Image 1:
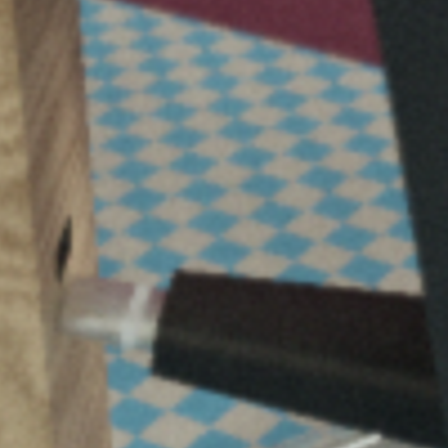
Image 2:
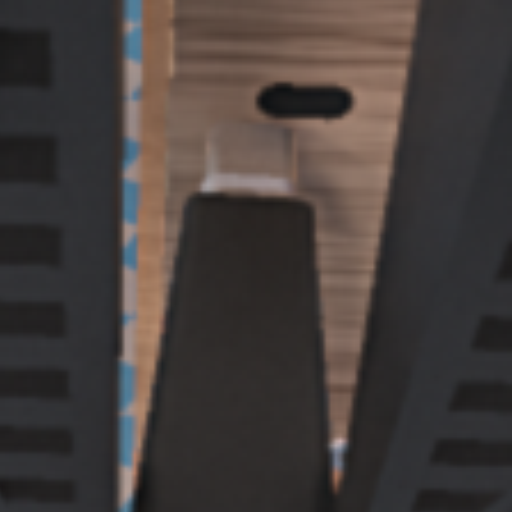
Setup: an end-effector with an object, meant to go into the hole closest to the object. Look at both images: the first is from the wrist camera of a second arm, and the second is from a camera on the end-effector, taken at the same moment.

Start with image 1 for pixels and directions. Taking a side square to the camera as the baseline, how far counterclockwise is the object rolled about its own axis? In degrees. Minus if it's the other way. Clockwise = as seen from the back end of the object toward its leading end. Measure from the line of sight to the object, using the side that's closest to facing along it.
+34
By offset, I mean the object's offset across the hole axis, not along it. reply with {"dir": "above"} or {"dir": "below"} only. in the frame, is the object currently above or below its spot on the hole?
{"dir": "below"}
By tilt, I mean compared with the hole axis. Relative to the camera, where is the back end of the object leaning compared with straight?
Away from the camera
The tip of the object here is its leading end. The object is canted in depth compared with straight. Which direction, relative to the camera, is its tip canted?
Toward the camera
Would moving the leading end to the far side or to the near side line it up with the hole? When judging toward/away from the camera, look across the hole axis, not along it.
Far side
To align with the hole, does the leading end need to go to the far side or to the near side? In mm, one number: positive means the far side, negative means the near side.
+2.1
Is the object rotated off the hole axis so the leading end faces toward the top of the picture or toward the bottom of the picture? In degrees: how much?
Up, 9 degrees
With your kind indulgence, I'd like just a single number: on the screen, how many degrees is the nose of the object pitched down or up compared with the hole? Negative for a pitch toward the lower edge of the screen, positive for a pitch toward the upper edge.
+9°
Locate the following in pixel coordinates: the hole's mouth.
(64, 249)
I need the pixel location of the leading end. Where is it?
(68, 304)
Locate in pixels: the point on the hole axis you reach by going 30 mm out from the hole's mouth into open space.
(382, 257)
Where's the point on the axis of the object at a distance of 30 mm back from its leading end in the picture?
(385, 362)
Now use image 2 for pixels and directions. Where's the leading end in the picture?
(252, 134)
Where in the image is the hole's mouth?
(305, 101)
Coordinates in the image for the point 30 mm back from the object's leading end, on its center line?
(237, 424)
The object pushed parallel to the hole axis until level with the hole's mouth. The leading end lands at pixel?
(252, 127)
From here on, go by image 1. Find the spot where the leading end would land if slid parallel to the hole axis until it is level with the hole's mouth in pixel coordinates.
(58, 303)
